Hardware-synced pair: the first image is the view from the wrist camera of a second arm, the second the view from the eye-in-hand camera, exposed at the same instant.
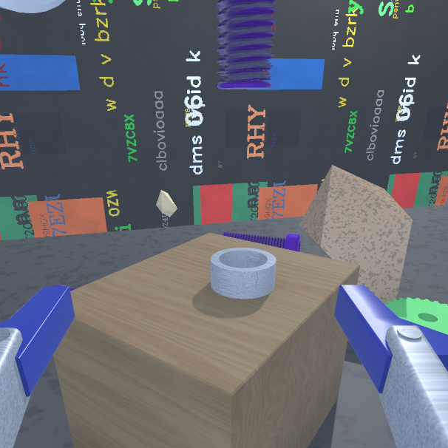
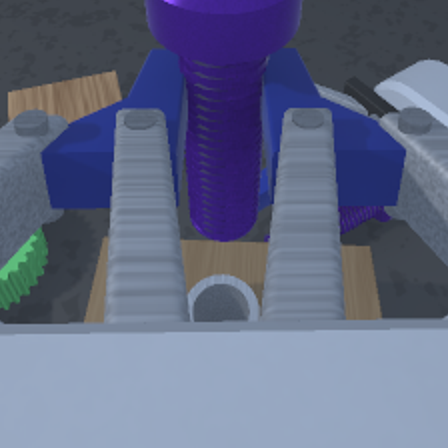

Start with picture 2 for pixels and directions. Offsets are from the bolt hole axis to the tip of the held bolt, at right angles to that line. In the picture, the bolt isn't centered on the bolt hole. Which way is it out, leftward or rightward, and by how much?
Rightward, 1.0 mm

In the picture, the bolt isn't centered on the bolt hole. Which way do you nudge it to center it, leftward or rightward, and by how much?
Leftward, 1.0 mm
